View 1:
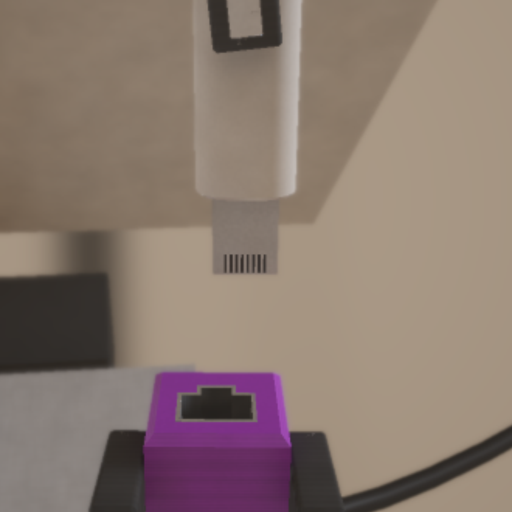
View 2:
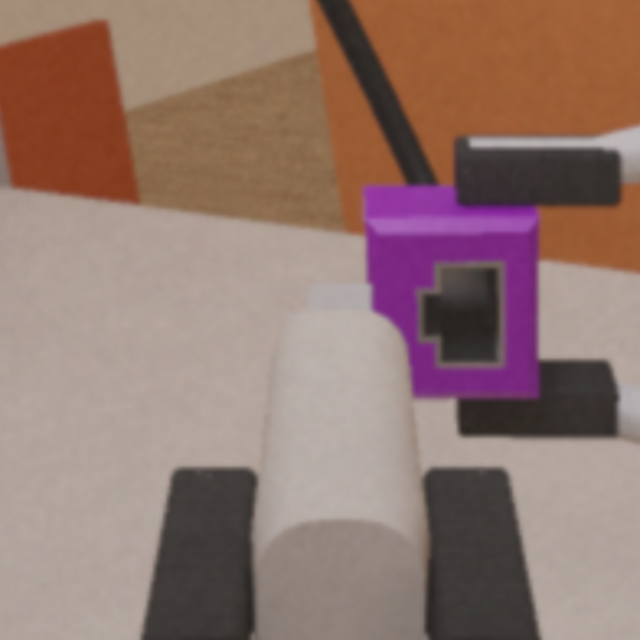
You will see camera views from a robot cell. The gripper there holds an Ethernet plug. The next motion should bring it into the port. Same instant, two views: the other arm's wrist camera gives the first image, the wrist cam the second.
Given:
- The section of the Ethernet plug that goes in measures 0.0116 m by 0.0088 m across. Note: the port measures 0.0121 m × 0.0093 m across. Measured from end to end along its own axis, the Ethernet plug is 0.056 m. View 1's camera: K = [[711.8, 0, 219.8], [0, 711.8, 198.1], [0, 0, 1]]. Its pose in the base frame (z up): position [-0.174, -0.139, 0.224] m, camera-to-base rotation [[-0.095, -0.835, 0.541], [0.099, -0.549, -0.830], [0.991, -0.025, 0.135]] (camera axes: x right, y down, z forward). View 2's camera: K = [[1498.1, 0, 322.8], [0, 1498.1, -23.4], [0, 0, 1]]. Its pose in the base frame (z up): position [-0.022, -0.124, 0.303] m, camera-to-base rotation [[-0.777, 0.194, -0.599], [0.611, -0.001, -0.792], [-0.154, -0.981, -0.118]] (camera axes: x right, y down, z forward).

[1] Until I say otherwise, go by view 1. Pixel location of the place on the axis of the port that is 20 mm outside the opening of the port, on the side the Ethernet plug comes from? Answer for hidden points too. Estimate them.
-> (217, 299)

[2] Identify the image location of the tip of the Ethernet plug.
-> (244, 267)

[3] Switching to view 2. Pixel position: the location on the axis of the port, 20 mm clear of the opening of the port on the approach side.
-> (484, 379)

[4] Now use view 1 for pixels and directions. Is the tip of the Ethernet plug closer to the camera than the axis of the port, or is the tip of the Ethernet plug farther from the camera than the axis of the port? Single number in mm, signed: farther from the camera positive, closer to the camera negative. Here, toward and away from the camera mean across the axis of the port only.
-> 16

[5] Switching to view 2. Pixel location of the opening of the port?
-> (469, 315)

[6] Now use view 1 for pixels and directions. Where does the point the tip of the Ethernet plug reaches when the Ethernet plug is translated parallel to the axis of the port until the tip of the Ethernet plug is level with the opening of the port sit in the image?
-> (242, 358)

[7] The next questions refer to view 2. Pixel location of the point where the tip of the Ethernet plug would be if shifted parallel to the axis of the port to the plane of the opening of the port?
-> (340, 277)

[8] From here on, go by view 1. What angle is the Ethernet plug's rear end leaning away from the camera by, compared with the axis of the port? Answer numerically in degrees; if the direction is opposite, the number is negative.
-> 0

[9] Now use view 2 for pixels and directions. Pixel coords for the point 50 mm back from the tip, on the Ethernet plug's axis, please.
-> (340, 578)

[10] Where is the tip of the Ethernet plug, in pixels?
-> (339, 333)

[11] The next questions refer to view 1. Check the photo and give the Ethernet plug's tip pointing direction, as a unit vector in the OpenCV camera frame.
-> [0.00, 0.95, 0.31]

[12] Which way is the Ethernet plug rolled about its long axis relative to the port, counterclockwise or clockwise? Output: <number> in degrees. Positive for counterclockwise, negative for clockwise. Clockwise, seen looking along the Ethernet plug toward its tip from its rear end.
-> -1

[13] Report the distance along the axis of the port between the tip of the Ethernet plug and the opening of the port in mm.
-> 19 mm

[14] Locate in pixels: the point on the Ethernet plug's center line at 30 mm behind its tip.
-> (246, 105)

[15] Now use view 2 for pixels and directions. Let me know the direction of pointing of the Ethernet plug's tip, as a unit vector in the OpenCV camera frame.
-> [0.01, -0.14, 0.99]

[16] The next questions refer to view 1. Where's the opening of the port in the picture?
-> (216, 407)

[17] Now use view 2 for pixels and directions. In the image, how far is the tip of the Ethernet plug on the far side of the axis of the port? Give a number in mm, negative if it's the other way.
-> -7

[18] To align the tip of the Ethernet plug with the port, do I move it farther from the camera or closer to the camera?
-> Farther
